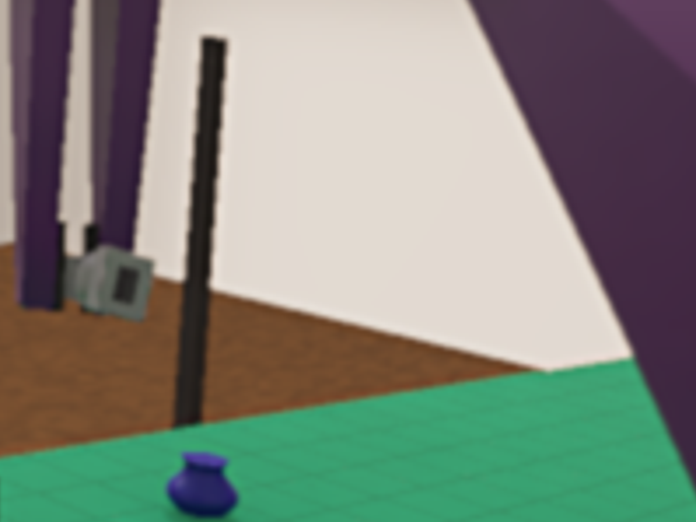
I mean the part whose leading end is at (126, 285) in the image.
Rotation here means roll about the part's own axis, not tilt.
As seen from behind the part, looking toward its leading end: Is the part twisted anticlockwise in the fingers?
yes
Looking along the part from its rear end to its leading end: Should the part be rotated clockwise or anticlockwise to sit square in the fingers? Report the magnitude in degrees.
10° clockwise
